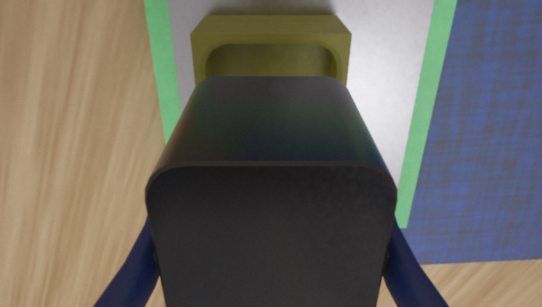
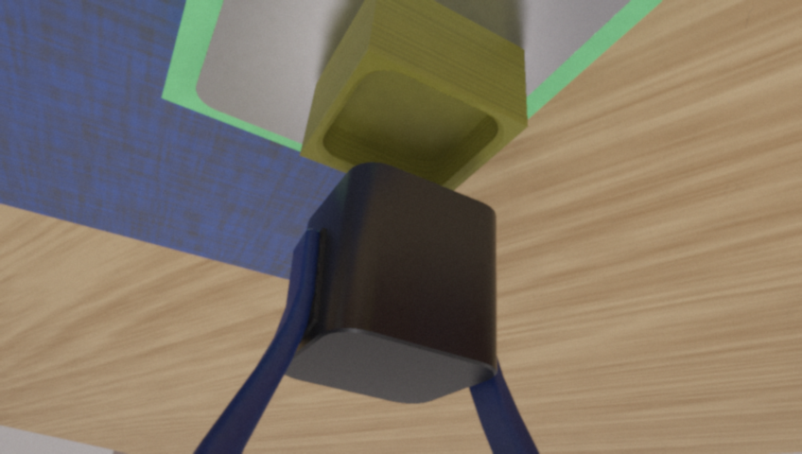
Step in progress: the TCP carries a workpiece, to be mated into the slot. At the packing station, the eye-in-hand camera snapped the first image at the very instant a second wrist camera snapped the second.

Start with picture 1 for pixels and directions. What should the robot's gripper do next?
It's lined up and straight, so guide it straight in.

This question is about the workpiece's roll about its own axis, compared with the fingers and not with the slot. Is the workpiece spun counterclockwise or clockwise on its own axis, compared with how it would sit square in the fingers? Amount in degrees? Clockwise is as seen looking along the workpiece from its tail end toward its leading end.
0°

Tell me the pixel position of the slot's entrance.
(271, 109)

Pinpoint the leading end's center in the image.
(271, 148)

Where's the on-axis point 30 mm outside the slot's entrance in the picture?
(271, 154)

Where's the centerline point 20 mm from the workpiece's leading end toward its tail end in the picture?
(271, 192)

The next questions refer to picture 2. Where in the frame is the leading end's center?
(398, 220)

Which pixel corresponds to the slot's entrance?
(406, 141)

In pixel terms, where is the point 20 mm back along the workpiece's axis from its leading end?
(391, 289)

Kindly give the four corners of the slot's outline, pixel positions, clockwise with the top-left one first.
(374, 64), (510, 128), (431, 199), (313, 153)

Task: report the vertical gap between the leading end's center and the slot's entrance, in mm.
26.7 mm

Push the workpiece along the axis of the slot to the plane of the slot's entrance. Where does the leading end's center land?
(406, 141)

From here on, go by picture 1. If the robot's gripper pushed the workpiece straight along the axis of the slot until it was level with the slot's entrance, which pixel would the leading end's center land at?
(271, 109)
